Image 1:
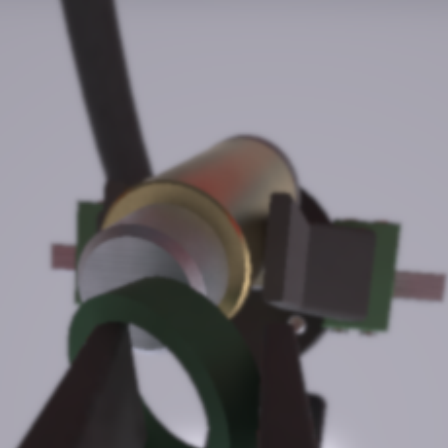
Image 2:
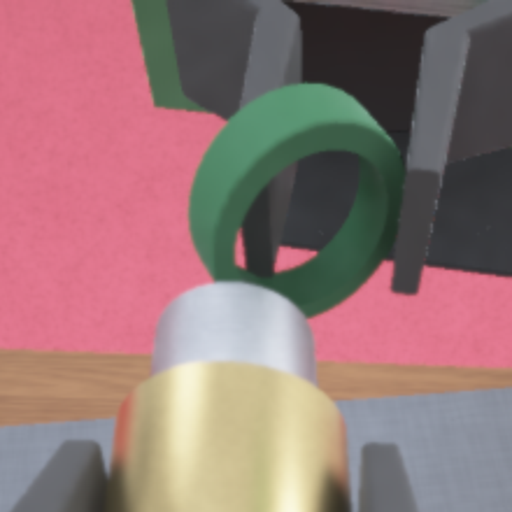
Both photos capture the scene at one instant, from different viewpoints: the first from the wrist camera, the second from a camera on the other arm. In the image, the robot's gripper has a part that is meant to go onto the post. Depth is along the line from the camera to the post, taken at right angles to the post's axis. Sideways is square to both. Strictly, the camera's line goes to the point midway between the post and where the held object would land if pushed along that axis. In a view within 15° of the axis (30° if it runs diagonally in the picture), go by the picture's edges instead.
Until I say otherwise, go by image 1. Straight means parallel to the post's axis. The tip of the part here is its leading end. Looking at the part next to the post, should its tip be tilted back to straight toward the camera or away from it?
Its tip should be tilted back away from the camera.
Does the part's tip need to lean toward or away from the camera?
It needs to lean away from the camera.
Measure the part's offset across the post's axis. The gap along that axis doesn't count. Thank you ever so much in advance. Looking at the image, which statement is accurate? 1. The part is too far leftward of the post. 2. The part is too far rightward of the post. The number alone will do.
2
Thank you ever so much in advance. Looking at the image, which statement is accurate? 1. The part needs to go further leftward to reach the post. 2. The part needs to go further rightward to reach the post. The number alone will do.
1
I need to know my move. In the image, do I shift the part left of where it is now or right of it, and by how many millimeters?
Left of it, 12.5 mm
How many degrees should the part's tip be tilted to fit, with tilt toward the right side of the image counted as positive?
-18°
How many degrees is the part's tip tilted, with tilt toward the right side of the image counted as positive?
18°
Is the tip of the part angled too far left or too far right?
Too far right
